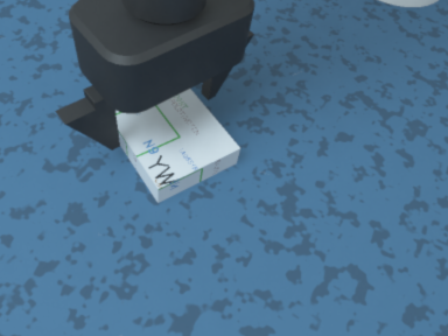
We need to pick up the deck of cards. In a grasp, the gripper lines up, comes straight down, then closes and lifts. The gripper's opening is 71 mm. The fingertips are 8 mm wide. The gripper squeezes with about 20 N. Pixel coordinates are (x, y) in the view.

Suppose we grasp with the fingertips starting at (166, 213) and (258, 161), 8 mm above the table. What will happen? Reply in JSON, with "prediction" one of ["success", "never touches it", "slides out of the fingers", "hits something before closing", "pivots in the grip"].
{"prediction": "never touches it"}
